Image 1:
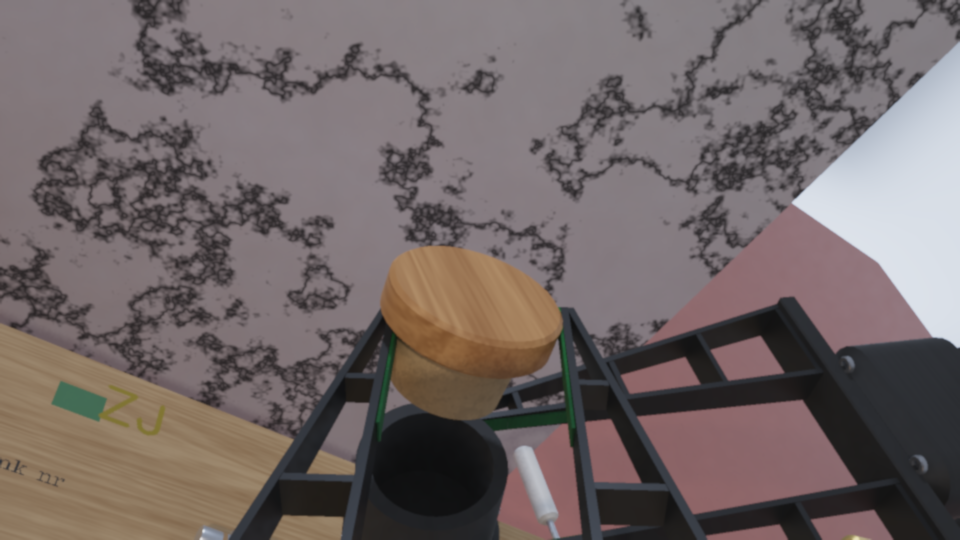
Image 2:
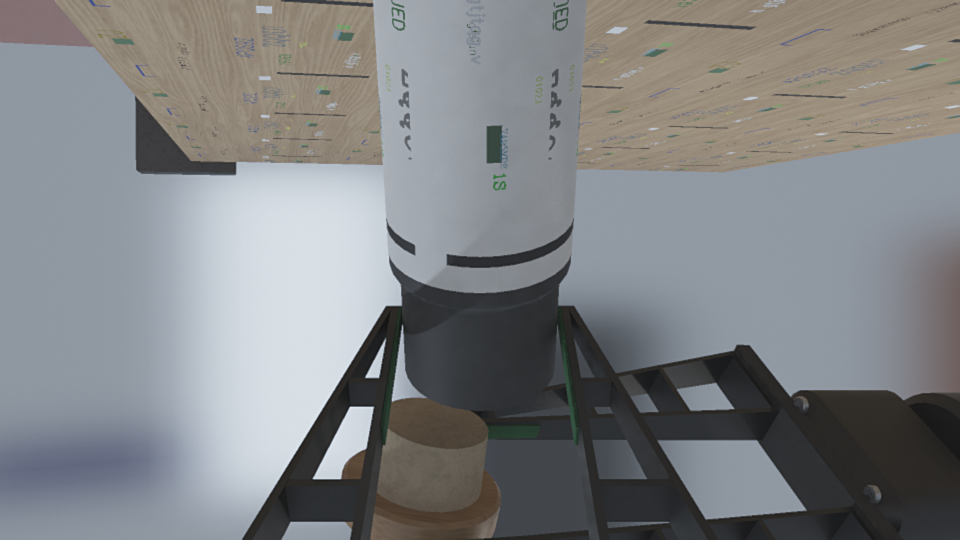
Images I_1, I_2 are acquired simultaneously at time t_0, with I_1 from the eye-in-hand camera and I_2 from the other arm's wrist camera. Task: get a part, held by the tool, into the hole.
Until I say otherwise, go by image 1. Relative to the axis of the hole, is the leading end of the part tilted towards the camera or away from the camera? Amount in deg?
towards, 16.2 degrees
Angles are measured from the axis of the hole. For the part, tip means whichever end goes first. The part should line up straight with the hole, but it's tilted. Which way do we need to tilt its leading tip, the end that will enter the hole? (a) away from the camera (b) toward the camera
a
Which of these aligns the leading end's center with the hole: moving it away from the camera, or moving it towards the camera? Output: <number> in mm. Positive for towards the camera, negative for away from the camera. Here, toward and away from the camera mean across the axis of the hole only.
11.1
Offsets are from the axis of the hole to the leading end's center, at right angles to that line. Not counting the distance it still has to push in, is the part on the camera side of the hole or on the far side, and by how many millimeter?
On the far side, 11.1 mm.
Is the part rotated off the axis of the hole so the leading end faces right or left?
left
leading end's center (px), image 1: (444, 382)
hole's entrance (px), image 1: (432, 462)
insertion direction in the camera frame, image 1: [-0.13, 0.73, 0.67]
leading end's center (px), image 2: (434, 421)
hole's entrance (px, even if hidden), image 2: (479, 362)
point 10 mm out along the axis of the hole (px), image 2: (479, 396)
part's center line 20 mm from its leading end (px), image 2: (419, 497)
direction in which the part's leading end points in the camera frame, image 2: [0.20, -0.94, -0.27]
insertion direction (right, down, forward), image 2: [0.00, -0.86, -0.51]
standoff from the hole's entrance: 14.4 mm
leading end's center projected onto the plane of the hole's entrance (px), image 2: (433, 372)
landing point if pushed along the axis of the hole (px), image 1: (437, 422)
